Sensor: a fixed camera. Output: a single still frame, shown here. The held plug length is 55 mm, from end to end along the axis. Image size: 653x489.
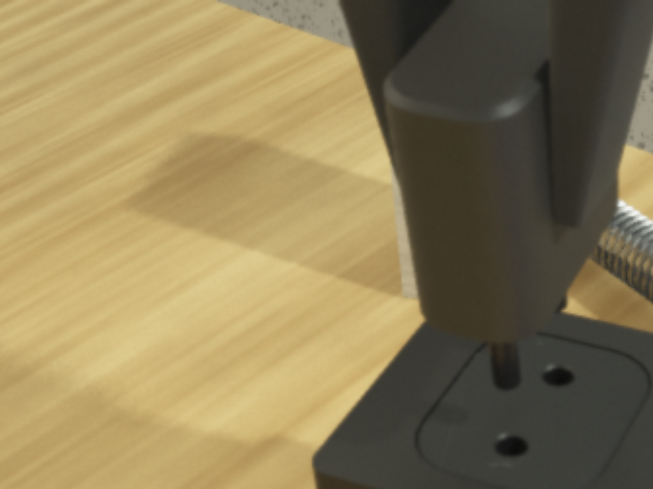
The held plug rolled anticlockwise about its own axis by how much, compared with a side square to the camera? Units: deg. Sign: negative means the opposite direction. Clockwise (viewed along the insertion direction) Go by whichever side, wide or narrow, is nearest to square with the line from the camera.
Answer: -27
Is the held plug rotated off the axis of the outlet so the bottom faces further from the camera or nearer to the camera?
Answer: further
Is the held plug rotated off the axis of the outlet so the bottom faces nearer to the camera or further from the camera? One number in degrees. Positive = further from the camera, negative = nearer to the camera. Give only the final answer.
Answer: 5
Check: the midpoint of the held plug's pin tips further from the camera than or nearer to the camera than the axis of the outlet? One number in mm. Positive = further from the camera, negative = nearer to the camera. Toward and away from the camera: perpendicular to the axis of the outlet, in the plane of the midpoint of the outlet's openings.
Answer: 3.3
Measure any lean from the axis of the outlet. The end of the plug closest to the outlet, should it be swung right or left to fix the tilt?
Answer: It should be swung left.
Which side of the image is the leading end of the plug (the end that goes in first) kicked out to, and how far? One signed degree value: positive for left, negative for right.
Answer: -3°
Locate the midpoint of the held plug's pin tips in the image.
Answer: x=531, y=343
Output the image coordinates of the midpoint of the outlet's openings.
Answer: x=535, y=409
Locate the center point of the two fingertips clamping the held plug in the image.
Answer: x=508, y=188
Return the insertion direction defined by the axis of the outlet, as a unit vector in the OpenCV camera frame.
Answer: [0.01, 0.75, 0.66]
